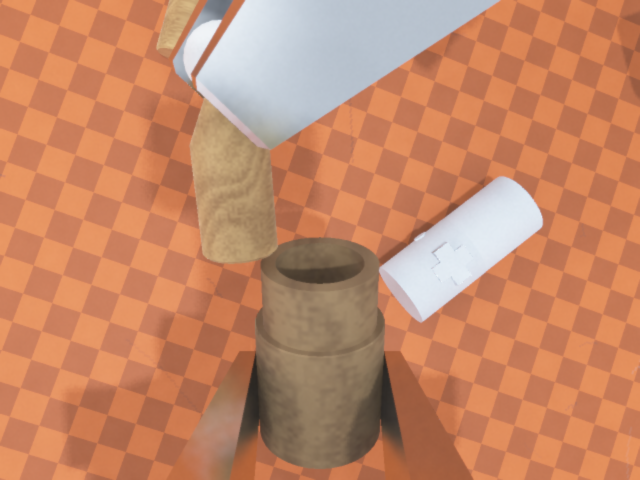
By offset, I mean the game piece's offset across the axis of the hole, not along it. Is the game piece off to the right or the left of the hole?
It's off to the left.
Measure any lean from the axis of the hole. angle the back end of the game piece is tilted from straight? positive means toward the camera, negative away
-7°
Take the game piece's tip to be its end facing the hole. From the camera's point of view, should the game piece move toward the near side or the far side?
Toward the far side.
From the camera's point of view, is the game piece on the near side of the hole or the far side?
The near side.
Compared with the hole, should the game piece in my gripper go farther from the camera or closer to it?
It should go farther from the camera.
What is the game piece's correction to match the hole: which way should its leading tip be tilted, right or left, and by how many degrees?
Left, 3 degrees
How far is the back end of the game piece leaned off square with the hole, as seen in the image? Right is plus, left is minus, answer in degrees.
-3°
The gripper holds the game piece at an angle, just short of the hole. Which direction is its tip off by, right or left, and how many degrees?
Right, 3 degrees
